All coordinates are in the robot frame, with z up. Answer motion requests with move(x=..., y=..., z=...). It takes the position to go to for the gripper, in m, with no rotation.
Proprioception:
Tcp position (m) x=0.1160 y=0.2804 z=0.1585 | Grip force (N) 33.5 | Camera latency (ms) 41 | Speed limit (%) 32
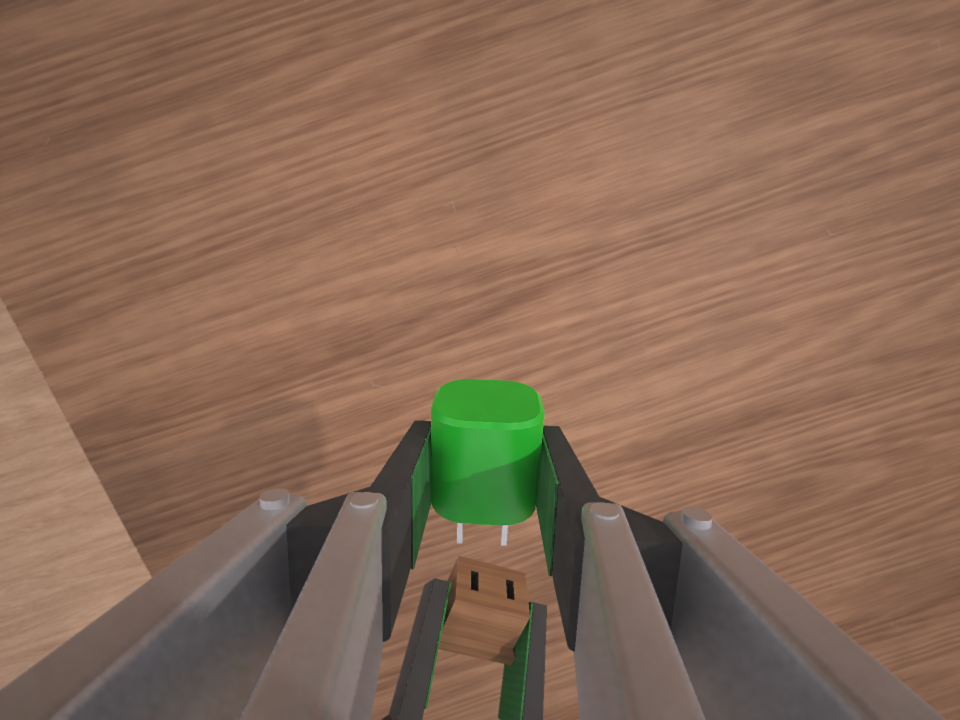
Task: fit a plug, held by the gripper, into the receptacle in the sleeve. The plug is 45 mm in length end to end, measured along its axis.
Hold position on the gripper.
move(x=0.1160, y=0.2804, z=0.1585)
